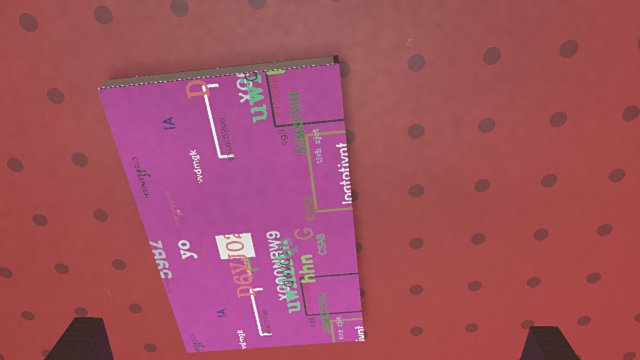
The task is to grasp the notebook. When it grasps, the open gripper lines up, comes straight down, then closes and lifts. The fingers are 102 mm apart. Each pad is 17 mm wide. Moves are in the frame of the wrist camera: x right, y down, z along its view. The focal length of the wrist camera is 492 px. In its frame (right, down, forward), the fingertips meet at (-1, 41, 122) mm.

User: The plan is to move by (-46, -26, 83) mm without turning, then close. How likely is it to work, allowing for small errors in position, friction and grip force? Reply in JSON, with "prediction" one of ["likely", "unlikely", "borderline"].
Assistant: {"prediction": "unlikely"}

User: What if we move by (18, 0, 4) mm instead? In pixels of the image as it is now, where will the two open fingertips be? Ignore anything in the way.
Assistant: (186, 337) and (587, 345)

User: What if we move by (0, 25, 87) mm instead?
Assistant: (197, 335) and (438, 339)

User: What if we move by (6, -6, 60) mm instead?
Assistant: (197, 271) and (472, 276)
